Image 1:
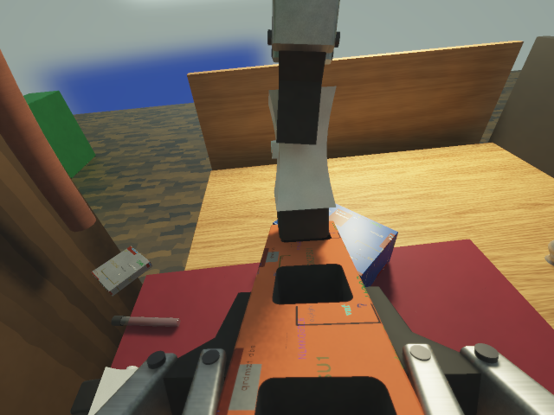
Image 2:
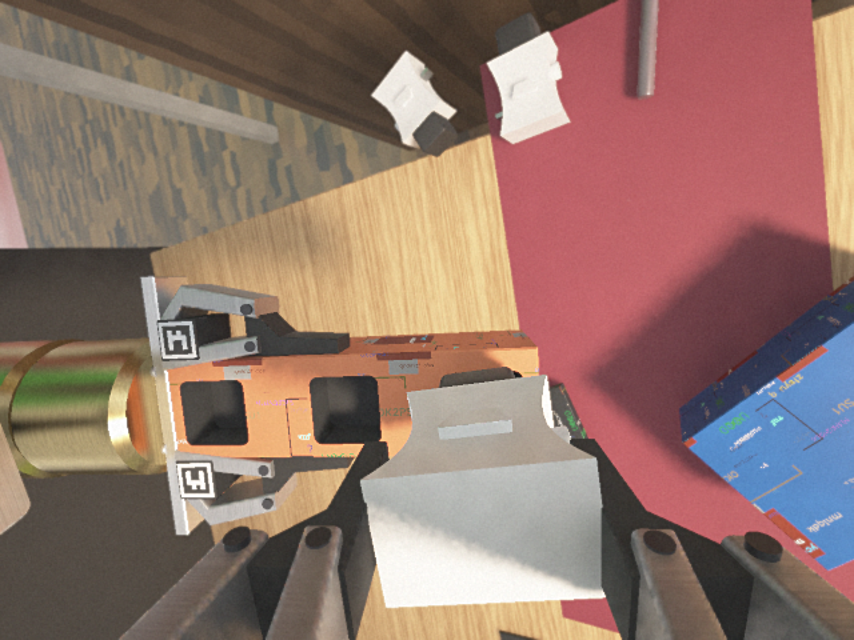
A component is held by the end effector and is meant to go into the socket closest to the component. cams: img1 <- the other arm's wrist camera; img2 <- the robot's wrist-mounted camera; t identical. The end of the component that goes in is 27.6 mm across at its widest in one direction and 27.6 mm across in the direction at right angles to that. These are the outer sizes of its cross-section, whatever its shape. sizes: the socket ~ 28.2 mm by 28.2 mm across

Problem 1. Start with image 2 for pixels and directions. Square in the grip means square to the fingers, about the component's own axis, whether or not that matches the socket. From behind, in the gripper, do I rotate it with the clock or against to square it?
with
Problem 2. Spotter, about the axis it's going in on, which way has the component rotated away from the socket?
Counterclockwise
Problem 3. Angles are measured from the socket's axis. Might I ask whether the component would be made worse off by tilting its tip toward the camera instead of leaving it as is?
Yes
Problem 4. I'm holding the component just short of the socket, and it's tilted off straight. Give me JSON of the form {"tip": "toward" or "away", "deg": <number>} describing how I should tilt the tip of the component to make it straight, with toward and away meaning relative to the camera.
{"tip": "away", "deg": 2}
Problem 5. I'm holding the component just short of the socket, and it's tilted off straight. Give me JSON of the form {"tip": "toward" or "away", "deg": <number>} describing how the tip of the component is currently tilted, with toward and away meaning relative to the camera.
{"tip": "toward", "deg": 2}
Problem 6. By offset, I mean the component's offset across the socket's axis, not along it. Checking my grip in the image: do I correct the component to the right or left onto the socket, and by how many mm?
Right, 2.1 mm
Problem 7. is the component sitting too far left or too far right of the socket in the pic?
too far left
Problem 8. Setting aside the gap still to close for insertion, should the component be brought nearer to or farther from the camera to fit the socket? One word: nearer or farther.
farther
